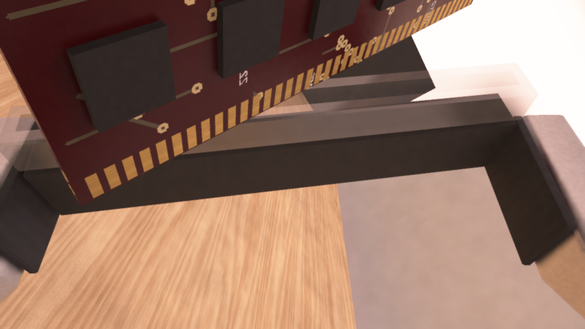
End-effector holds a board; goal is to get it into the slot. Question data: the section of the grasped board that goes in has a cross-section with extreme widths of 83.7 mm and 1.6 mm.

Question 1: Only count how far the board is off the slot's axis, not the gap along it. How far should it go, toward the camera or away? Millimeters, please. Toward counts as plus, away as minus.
+1.7 mm
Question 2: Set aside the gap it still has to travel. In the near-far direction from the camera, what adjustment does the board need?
Move it nearer the camera.
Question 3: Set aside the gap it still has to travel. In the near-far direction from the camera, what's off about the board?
It's too far from the camera.
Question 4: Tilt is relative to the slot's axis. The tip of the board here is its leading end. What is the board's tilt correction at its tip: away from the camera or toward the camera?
The tip needs 4° away from the camera.
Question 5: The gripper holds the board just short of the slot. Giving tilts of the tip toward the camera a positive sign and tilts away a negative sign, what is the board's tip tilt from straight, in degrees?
+4°
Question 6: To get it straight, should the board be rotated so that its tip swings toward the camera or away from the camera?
Away from the camera
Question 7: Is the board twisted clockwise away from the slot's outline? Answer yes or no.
No
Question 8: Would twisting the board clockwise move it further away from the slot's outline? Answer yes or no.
No
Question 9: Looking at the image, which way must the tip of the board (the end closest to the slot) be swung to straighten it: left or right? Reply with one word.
right
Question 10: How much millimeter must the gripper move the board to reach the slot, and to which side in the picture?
8.7 mm to the left
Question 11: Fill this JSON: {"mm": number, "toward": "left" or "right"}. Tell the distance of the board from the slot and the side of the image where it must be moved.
{"mm": 8.7, "toward": "left"}
